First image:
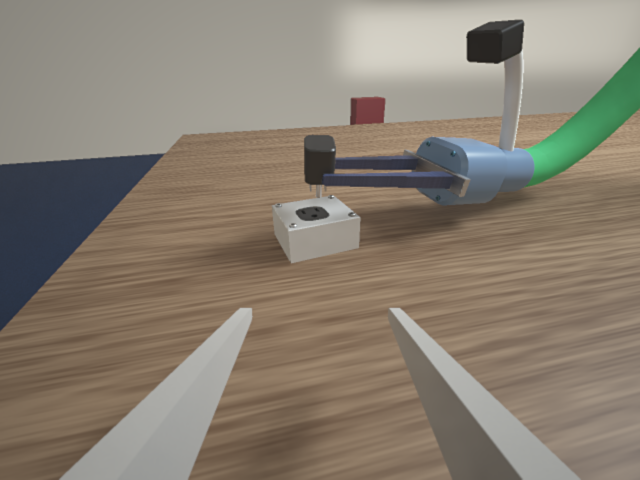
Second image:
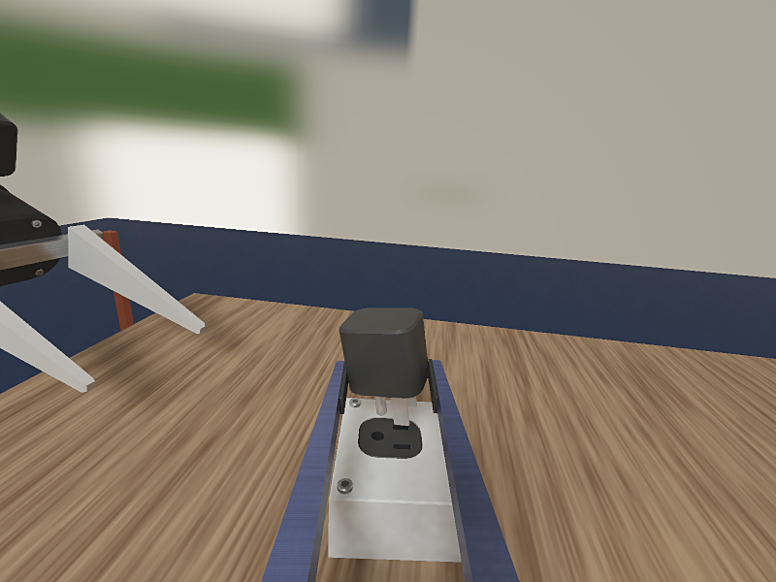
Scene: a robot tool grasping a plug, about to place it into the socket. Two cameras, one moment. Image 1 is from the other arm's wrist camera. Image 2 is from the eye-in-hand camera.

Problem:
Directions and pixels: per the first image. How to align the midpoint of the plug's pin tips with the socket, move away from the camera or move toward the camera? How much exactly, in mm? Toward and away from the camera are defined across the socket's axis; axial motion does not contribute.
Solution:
Toward, 2.9 mm
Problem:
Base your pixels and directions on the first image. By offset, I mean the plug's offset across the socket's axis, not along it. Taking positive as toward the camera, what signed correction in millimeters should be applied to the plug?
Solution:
+2.9 mm
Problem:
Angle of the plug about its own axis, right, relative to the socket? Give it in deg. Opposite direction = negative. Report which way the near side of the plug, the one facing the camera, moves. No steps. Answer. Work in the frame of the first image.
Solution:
-18
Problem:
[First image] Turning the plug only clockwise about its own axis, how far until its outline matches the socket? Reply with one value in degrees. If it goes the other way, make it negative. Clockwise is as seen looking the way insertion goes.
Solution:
-18
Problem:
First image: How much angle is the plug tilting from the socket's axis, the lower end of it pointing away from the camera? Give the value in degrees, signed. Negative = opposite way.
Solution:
11
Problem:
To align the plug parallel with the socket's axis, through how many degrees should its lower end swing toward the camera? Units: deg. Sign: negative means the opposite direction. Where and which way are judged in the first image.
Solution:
11
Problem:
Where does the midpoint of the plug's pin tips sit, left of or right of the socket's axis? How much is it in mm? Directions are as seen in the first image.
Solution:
Right, 5.7 mm
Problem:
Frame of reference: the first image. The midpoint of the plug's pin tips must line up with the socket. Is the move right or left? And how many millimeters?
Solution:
Left, 5.7 mm
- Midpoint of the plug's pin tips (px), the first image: (318, 193)
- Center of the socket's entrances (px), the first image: (312, 213)
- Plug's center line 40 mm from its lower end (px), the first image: (319, 148)
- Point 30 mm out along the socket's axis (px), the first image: (311, 180)
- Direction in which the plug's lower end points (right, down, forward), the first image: [-0.03, 0.77, 0.64]
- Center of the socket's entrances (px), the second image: (390, 436)
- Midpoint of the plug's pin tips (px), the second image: (394, 414)
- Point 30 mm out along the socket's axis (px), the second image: (394, 380)
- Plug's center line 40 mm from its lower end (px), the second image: (382, 330)
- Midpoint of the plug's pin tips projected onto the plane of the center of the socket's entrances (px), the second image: (392, 446)
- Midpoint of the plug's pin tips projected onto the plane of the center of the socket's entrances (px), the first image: (318, 211)
